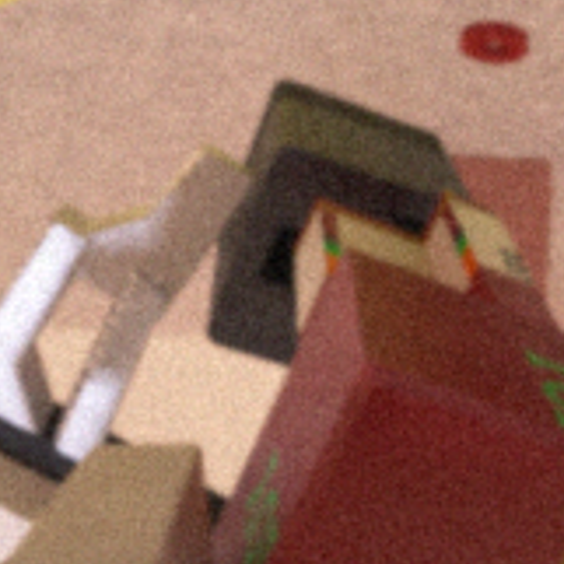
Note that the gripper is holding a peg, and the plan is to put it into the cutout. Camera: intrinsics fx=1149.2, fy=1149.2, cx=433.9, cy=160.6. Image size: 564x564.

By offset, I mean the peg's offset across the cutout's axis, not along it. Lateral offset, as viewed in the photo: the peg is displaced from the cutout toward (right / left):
Right
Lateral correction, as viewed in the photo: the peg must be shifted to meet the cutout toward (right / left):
Left
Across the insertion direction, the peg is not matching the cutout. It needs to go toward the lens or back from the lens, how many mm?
Back from the lens, 8.0 mm.
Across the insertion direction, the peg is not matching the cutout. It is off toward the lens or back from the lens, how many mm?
Toward the lens, 8.0 mm.
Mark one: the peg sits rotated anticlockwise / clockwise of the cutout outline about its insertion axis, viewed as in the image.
clockwise
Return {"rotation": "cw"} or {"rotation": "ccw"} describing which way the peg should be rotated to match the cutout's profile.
{"rotation": "ccw"}
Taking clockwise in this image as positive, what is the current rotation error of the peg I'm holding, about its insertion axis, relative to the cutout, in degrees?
+2.4°
